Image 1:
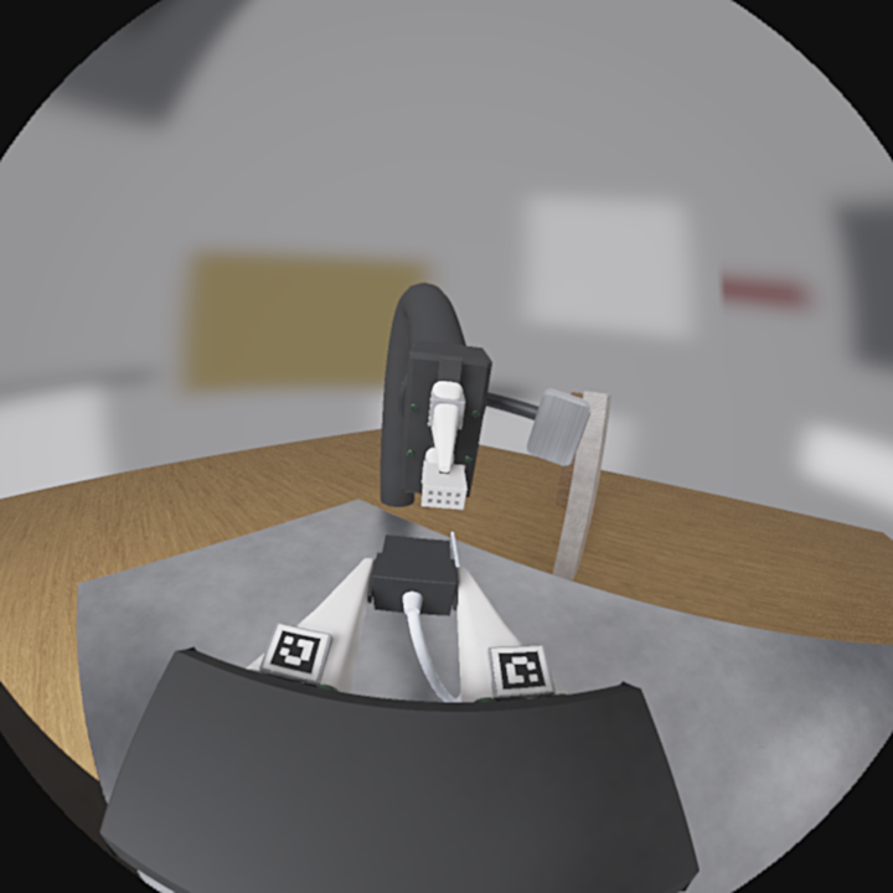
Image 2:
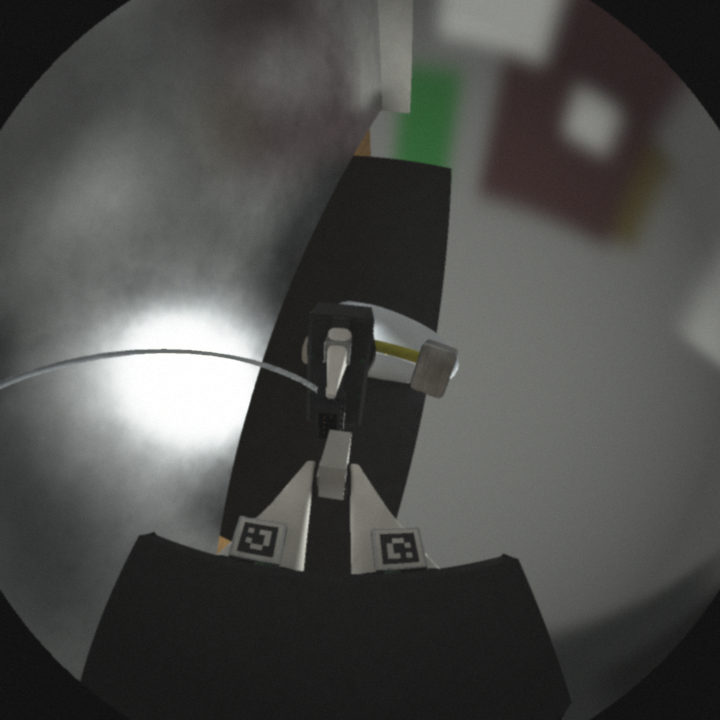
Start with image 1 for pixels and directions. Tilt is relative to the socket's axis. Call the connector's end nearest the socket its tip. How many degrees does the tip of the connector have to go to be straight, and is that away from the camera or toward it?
4°, away from the camera
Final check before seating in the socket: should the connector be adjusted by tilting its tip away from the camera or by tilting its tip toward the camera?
It should be adjusted by tilting its tip 4° away from the camera.
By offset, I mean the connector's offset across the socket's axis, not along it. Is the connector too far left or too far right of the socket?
right
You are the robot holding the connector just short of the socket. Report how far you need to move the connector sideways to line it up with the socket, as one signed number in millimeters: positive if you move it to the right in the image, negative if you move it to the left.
-11 mm
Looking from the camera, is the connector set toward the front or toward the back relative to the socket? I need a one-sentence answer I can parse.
It is set toward the front.
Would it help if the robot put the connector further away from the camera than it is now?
Yes
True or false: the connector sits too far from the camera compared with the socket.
False
